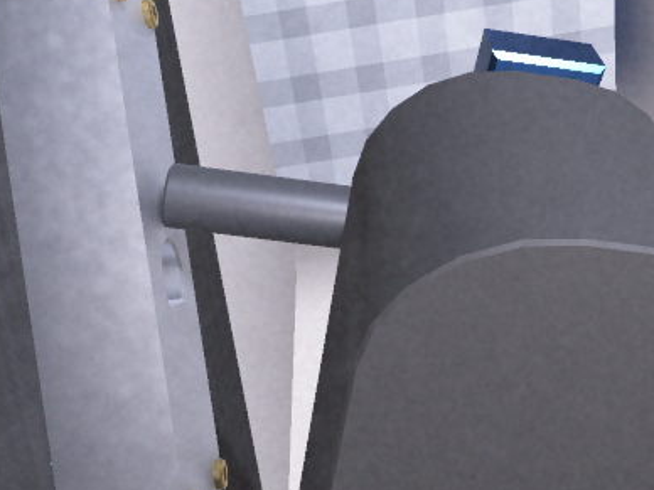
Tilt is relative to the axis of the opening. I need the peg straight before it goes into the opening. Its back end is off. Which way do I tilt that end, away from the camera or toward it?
Toward the camera.
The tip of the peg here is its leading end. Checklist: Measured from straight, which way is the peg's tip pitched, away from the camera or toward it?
The tip is pitched 5.7° toward the camera.
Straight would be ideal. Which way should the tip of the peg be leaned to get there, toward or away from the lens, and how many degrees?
Away from the lens, 5.7°
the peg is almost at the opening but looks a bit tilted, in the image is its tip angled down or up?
its tip is angled up.
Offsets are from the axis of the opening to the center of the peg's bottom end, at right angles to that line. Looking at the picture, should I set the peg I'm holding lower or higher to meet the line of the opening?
lower
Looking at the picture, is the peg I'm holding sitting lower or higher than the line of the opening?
higher
